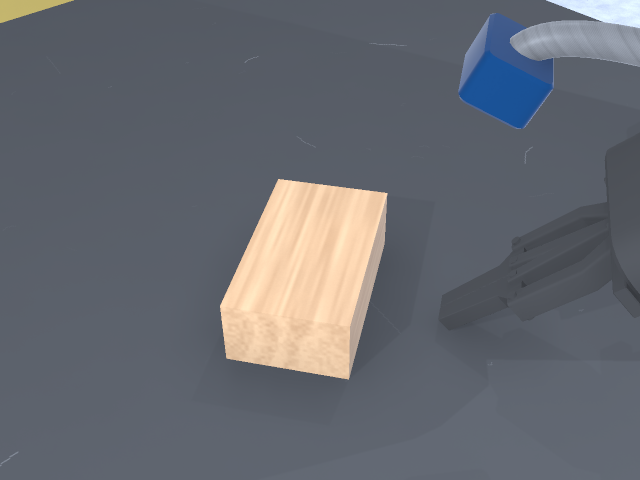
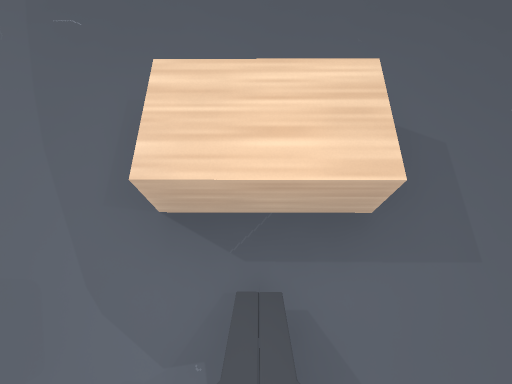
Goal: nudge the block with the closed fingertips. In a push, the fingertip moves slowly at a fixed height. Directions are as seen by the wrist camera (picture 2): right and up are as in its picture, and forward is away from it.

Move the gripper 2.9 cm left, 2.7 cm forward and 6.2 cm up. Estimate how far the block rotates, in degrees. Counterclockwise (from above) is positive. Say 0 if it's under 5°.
-26

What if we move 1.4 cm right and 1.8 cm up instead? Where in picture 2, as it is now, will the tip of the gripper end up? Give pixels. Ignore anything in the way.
(292, 256)

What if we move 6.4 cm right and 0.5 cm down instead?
(413, 311)
